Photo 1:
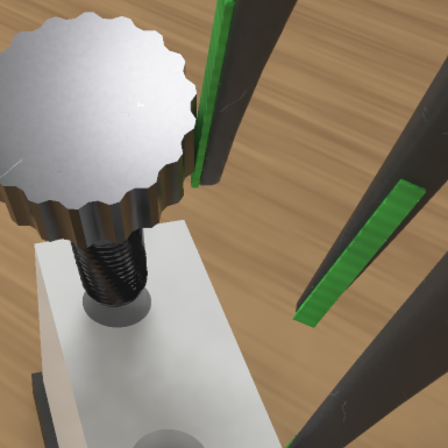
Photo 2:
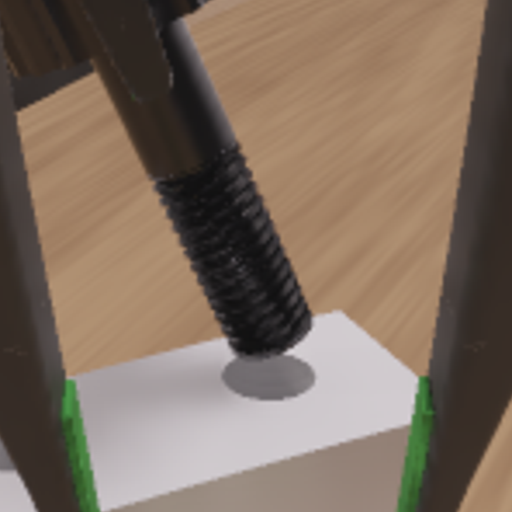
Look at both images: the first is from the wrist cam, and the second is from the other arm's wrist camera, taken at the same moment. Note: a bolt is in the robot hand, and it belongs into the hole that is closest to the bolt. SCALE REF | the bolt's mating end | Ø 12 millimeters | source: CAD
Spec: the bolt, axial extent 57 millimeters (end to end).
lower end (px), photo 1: (114, 276)
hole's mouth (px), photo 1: (116, 301)
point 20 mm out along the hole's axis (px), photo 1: (118, 219)
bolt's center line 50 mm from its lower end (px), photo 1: (86, 133)
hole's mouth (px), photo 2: (268, 375)
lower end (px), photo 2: (272, 335)
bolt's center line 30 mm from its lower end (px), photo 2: (181, 133)
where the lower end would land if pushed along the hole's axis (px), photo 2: (272, 373)
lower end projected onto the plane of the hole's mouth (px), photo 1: (114, 298)
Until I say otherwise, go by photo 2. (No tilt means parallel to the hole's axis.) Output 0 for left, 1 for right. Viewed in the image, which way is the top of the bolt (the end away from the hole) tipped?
0
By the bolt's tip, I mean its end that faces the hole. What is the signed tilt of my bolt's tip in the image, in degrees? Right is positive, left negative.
22°
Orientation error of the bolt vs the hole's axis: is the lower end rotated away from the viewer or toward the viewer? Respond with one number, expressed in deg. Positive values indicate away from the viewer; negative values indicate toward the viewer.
1
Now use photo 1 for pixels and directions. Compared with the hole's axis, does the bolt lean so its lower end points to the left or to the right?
right
